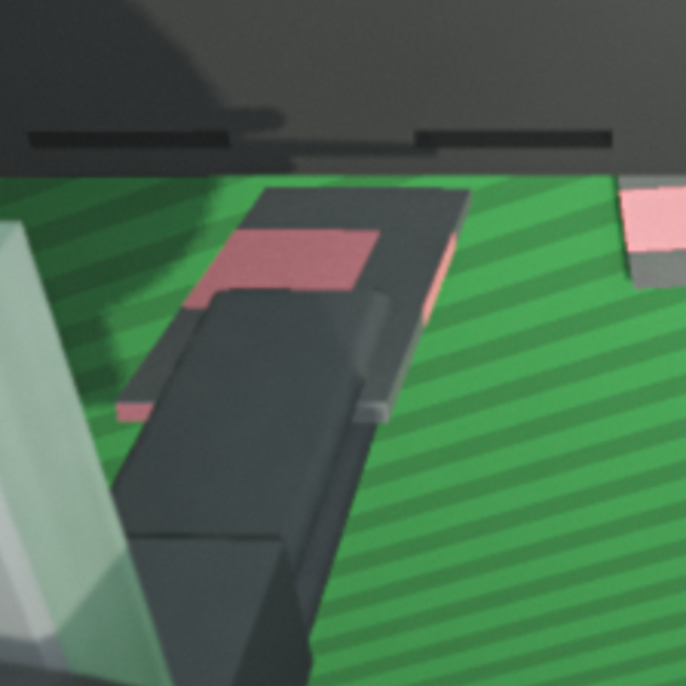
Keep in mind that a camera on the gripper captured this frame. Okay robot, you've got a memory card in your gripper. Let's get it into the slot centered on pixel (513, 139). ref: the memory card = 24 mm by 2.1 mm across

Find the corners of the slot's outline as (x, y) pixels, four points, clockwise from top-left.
[412, 130], [612, 130], [613, 148], [415, 148]
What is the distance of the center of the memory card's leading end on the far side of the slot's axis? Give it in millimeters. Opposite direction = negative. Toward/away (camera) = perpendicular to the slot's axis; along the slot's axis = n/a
5.5
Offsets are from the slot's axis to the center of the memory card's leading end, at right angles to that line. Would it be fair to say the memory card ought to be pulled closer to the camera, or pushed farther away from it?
pulled
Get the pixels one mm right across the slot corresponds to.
8.0
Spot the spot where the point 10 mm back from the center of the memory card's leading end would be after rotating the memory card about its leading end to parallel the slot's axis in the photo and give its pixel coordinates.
[342, 262]
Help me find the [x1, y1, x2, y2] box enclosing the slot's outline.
[412, 130, 613, 148]
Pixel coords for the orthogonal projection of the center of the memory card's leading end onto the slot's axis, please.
[500, 190]
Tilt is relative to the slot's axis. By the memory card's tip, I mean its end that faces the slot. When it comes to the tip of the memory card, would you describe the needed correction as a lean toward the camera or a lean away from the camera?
Toward
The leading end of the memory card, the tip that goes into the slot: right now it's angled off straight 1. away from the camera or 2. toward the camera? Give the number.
1
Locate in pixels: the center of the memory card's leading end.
[369, 193]
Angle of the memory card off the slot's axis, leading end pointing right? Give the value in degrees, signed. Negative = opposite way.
3.8
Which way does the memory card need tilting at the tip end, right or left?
Left
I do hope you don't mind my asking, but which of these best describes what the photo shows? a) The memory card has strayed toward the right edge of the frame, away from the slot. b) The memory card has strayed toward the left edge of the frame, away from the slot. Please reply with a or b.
b
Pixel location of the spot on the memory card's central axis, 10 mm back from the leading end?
[339, 249]
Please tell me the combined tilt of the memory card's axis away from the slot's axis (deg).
9.4
